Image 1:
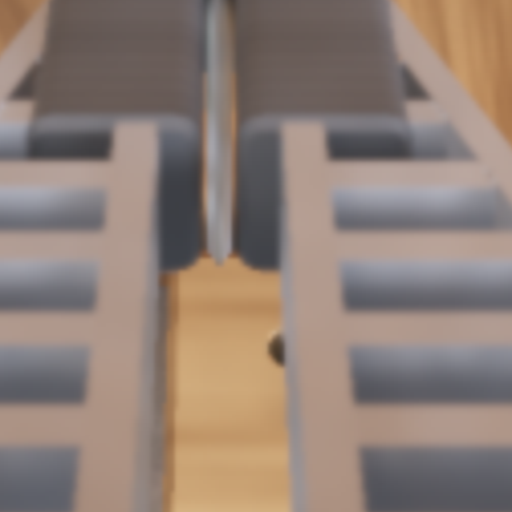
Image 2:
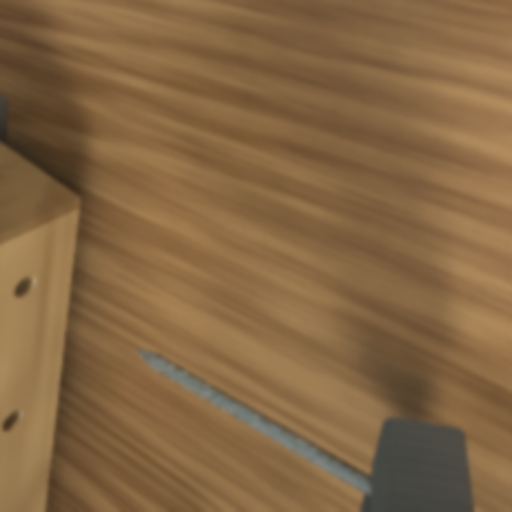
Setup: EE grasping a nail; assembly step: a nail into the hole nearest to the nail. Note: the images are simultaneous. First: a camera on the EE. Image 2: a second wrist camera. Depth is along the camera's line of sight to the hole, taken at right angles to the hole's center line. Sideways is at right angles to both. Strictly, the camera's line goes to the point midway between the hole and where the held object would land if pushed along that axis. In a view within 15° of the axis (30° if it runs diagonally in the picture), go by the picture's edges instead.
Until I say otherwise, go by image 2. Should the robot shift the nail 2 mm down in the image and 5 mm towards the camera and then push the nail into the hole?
No. That move goes the wrong way. Swing the nail's back end 7° down in the image and 5° towards the camera, pivoting on its leading end. Move the nail 2 mm down in the image and 5 mm away from the camera. Then slide it straight in.
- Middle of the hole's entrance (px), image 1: (284, 347)
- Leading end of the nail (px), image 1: (219, 264)
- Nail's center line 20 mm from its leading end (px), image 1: (219, 122)
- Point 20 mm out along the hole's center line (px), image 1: (291, 268)
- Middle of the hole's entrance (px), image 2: (25, 287)
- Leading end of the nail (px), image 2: (136, 349)
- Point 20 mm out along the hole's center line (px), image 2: (118, 364)
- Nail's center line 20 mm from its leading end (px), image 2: (271, 428)
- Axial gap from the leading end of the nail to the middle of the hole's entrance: 24 mm
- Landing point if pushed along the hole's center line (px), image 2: (20, 257)
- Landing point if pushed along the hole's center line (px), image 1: (220, 359)
